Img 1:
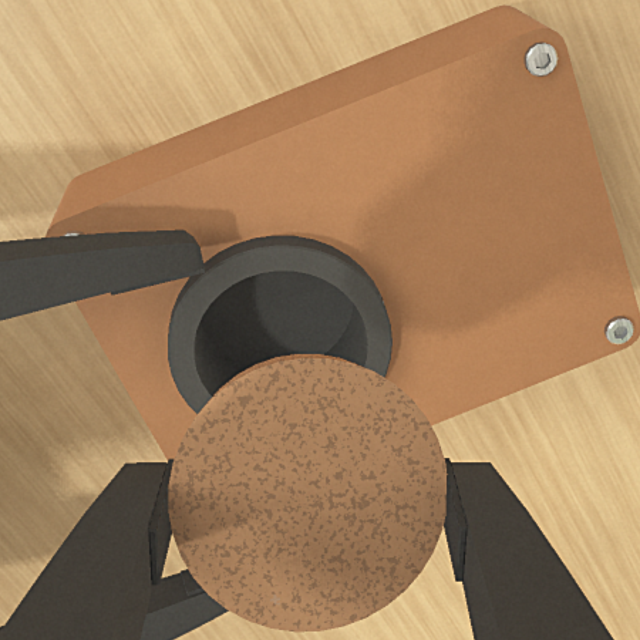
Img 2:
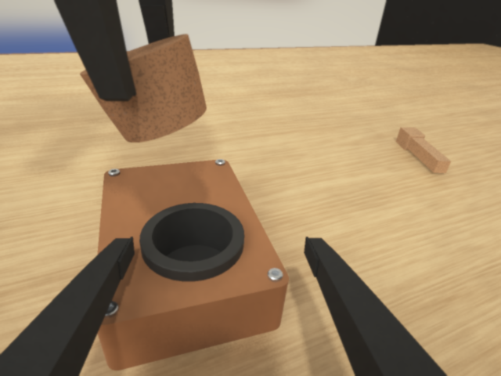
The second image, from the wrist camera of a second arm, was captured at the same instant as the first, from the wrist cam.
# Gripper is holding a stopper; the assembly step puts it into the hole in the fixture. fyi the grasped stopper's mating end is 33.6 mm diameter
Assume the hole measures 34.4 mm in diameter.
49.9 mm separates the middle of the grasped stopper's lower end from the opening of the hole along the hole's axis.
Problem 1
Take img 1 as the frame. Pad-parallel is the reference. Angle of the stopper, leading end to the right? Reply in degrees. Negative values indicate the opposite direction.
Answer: -4
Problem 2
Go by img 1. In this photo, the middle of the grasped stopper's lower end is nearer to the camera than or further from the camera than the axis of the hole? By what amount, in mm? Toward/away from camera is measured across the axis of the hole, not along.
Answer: 8 mm nearer
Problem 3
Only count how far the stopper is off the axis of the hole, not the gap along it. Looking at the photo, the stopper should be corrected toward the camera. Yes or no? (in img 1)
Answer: No
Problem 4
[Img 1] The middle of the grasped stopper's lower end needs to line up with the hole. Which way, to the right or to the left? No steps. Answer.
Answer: Left
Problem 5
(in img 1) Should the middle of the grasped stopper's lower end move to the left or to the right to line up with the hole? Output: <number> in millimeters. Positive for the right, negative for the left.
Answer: -1
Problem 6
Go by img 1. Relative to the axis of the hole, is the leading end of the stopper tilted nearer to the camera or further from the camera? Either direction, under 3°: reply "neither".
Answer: Further
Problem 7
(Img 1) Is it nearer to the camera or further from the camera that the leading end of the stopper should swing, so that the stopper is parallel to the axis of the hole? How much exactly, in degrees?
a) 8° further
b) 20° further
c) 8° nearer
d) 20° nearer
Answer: d
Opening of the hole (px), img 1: (282, 350)
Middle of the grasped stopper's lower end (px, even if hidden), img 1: (300, 454)
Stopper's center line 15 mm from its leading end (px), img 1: (307, 479)
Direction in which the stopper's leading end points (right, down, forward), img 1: [-0.15, -0.09, 0.98]
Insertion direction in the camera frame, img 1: [-0.16, -0.42, 0.89]
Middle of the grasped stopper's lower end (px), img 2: (166, 121)
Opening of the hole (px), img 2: (193, 232)
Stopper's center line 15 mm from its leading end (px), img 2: (147, 79)
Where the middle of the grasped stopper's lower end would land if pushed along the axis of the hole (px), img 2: (174, 230)
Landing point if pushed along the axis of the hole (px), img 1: (282, 313)
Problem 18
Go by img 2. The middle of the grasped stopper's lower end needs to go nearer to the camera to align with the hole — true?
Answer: Yes
